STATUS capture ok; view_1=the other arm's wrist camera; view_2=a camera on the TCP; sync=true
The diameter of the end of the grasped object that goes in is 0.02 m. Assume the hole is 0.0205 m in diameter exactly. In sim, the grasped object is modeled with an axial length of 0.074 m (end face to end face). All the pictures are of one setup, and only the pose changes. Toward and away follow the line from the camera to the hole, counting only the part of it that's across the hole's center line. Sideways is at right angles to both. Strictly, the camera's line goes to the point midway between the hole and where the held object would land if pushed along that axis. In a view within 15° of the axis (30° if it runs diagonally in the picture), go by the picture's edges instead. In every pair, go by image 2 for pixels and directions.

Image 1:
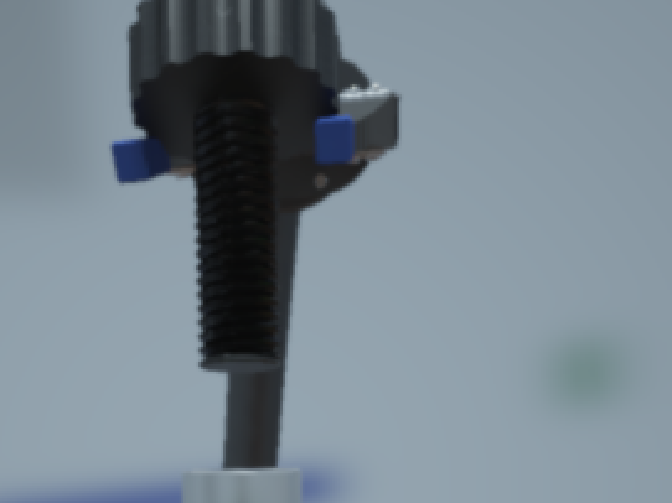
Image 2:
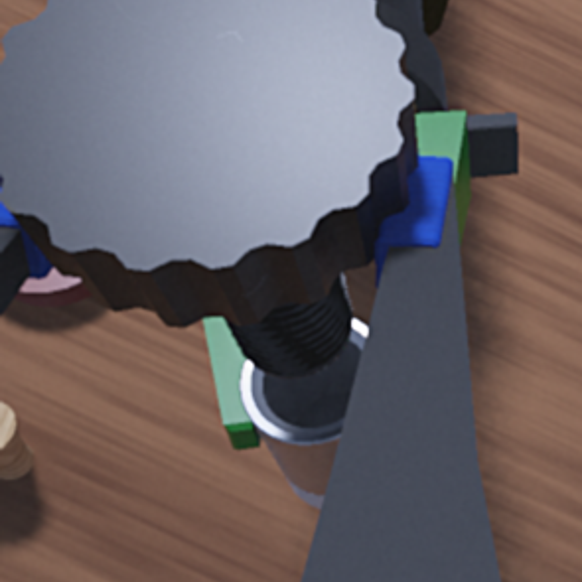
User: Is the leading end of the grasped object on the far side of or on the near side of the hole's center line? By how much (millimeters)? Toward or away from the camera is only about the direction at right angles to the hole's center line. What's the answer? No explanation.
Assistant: 0.0 mm

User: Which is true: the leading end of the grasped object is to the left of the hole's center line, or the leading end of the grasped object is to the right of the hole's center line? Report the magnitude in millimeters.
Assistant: 0.0 mm

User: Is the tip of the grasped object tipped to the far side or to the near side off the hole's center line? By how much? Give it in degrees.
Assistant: 0.0 degrees

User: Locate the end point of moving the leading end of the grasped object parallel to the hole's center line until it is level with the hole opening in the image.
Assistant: (315, 375)

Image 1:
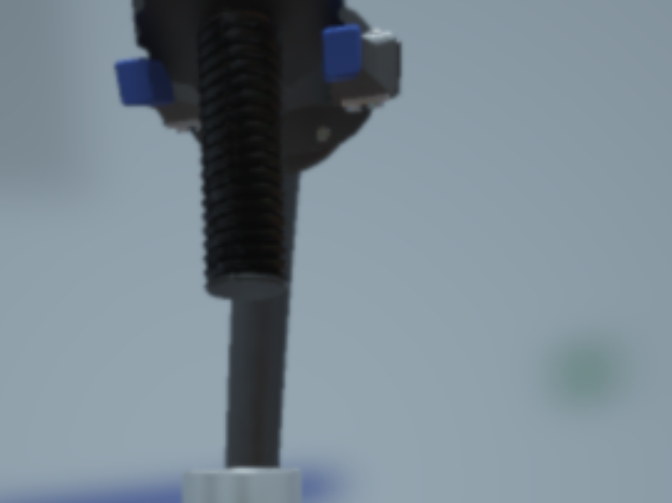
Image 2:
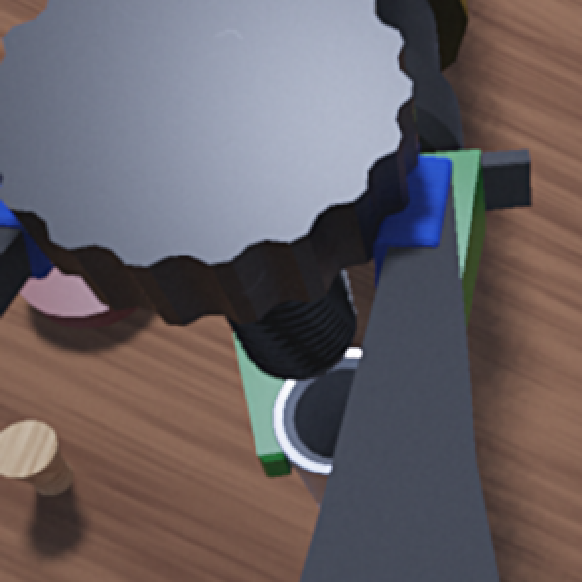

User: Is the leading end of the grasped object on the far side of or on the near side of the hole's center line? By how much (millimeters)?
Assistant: 1.6 mm to the far side

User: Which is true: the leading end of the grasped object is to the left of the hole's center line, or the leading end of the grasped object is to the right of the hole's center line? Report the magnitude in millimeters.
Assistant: 1.4 mm left

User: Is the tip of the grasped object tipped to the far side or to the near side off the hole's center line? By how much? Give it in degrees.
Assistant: 0.6 degrees to the near side

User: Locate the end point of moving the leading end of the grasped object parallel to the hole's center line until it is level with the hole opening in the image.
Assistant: (333, 406)

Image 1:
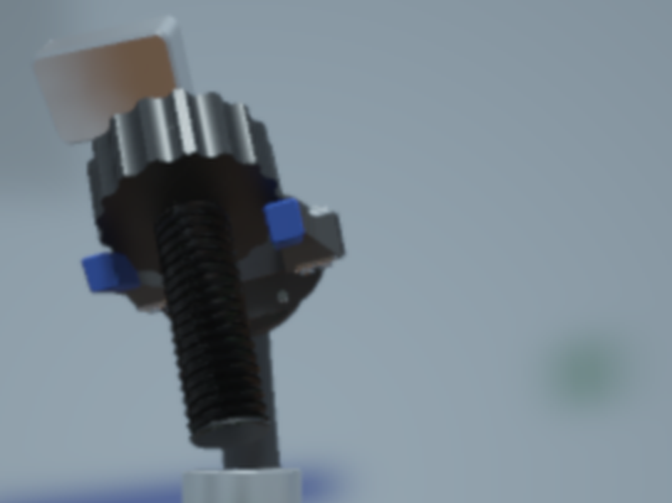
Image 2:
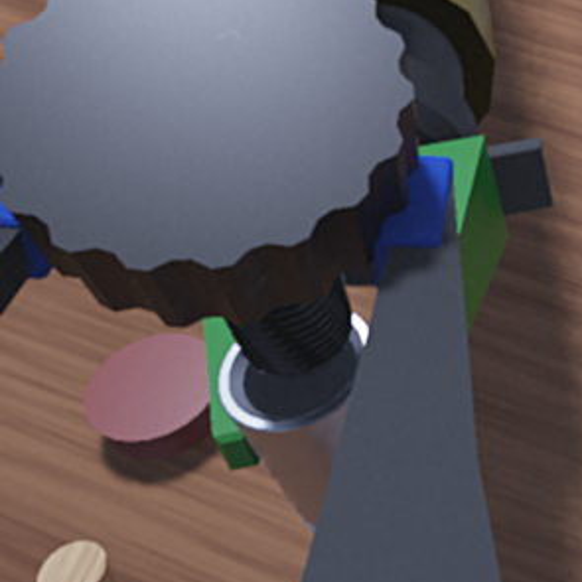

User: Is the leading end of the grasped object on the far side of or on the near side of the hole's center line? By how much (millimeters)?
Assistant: 0.7 mm to the far side

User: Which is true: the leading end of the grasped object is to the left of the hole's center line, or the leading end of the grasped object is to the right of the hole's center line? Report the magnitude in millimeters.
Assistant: 2.9 mm right

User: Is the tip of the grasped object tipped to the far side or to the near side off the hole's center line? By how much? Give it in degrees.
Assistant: 16.9 degrees to the far side

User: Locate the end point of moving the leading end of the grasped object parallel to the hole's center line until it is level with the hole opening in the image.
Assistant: (310, 352)

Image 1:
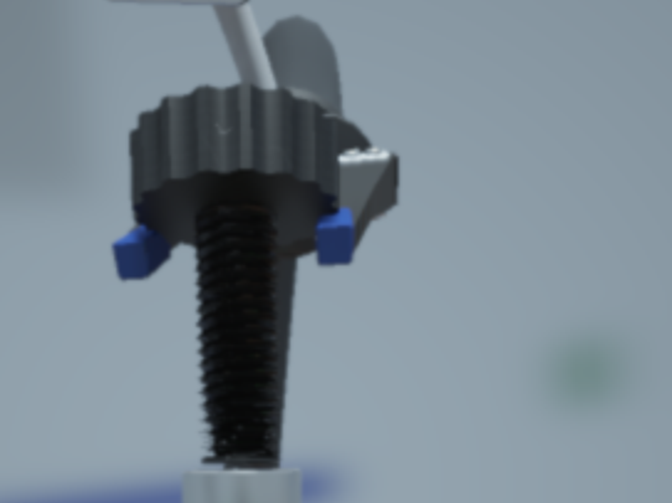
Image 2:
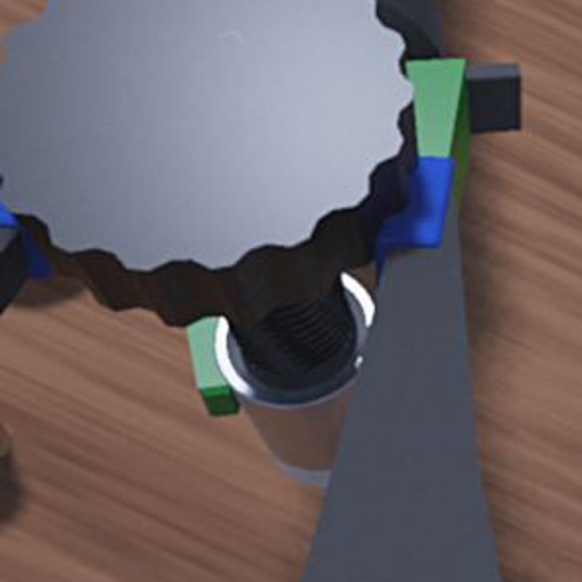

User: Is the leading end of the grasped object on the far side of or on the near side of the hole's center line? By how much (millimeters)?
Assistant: 0.1 mm to the far side

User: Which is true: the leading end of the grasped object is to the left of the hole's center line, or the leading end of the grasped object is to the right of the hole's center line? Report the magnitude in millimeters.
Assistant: 0.1 mm right

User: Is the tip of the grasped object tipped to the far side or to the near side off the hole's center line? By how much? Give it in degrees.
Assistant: 0.0 degrees

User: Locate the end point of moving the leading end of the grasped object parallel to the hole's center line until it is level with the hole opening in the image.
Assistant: (298, 332)

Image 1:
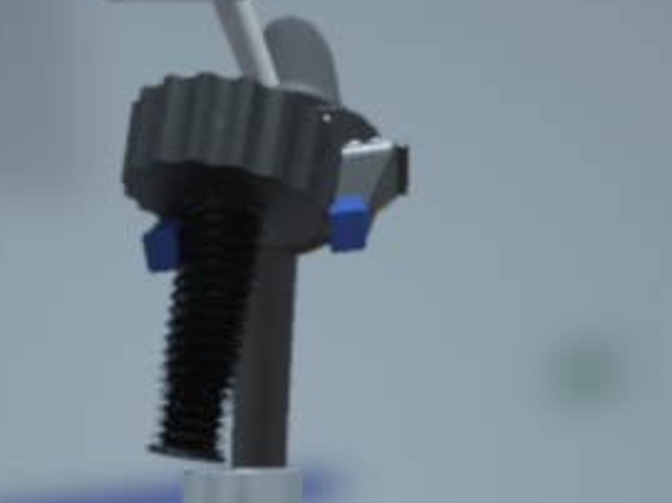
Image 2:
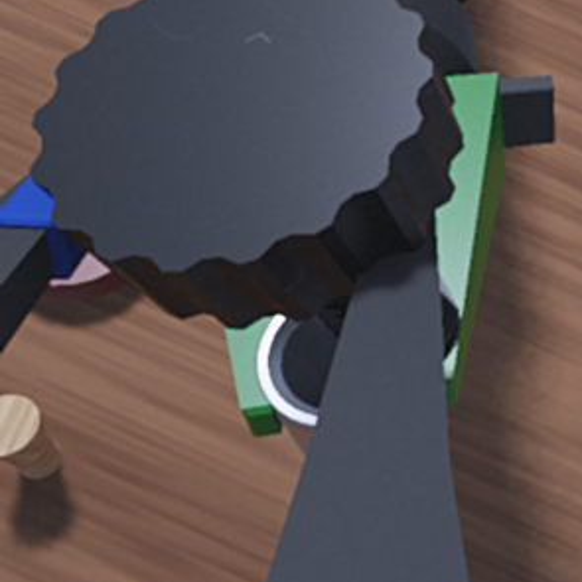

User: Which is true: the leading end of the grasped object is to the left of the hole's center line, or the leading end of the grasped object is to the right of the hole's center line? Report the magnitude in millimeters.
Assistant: 12.8 mm right

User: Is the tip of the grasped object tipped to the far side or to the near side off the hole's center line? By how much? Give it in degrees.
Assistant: 4.8 degrees to the near side

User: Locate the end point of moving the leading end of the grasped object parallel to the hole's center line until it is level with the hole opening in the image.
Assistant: (411, 339)

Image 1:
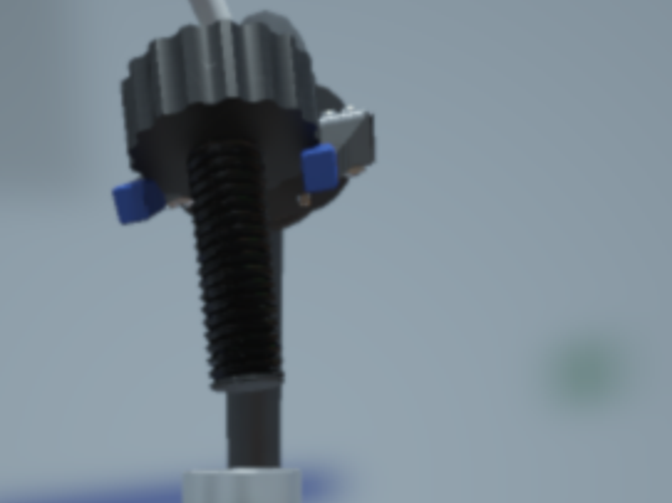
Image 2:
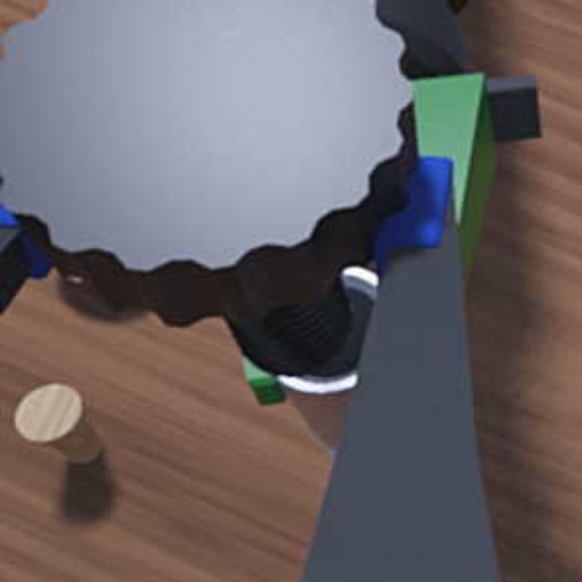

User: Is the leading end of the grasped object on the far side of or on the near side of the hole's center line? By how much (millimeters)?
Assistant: 7.4 mm to the near side

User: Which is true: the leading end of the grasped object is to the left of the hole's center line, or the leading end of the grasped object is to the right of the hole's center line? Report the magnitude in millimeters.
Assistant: 5.4 mm left

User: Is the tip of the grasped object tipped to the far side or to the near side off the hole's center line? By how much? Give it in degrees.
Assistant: 2.8 degrees to the far side

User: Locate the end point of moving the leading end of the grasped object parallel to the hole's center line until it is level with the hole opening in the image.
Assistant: (321, 369)
